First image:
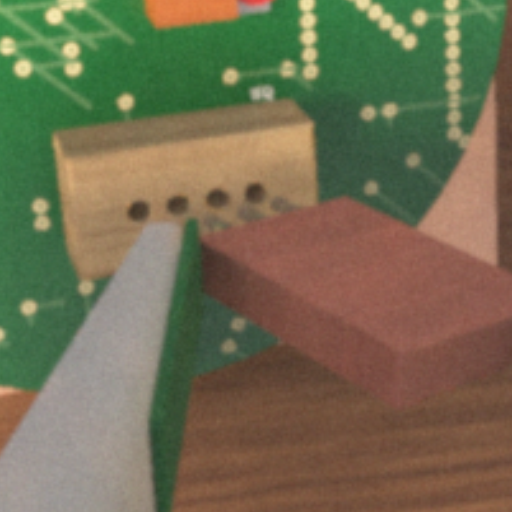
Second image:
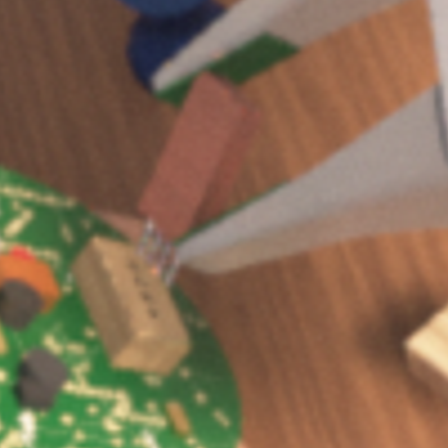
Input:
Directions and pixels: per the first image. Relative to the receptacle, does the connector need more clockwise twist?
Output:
No.
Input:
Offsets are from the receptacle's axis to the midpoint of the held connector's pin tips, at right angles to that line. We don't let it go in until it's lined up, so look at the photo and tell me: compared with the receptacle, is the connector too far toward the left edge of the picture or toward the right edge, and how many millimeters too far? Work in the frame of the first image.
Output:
Toward the right edge, 2 mm
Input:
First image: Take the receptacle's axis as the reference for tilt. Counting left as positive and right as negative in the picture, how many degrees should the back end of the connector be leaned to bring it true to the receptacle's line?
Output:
19°
